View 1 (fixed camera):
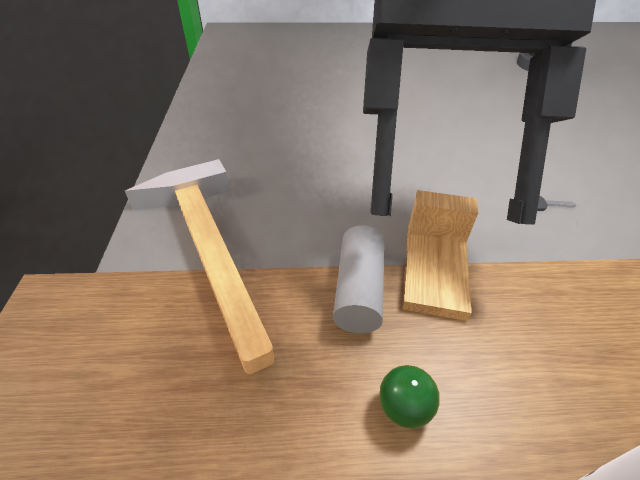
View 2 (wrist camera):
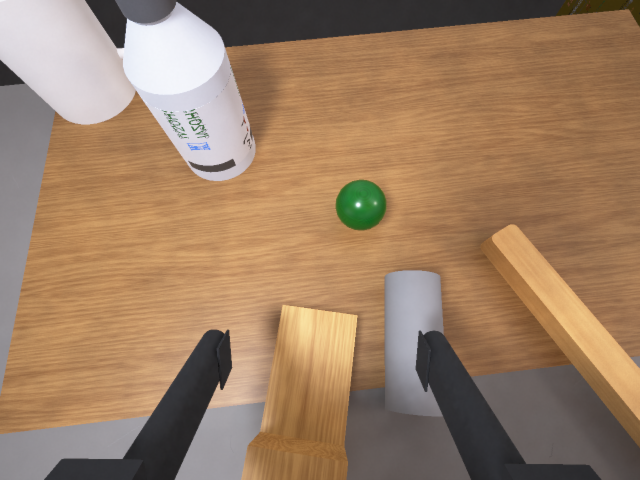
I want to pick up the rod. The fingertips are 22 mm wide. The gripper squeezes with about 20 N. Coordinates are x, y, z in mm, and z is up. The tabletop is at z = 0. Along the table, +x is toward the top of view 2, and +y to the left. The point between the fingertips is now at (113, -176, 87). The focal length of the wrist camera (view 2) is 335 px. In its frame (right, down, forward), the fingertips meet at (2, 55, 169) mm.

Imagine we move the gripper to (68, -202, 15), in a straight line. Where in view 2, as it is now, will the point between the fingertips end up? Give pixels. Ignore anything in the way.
(363, 424)

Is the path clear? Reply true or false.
false

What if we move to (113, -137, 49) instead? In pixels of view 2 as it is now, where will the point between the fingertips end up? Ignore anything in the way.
(260, 351)

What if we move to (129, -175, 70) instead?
(321, 320)

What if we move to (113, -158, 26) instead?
(297, 352)
